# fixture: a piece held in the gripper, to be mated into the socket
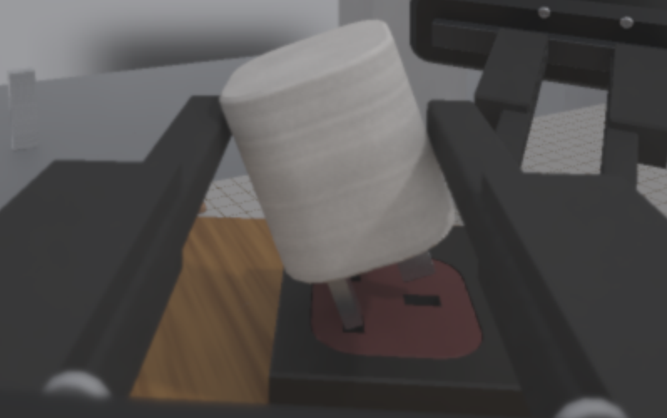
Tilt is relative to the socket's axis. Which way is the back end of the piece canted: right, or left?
It's canted left.

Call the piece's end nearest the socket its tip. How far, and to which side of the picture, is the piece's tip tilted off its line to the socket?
20° to the right

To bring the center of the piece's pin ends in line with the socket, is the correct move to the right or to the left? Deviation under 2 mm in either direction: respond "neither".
neither

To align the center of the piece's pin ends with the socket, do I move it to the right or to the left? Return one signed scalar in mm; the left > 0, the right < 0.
-0.4

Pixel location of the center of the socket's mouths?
[391, 298]

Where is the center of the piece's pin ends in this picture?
[389, 283]

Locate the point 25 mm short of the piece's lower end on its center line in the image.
[355, 191]

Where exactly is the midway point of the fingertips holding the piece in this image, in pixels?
[329, 114]

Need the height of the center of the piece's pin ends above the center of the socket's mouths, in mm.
4.0

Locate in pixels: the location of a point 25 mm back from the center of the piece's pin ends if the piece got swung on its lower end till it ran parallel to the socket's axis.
[392, 186]

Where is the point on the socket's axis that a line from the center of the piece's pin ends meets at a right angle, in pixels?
[391, 283]

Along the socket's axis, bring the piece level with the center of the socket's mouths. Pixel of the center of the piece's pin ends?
[389, 298]
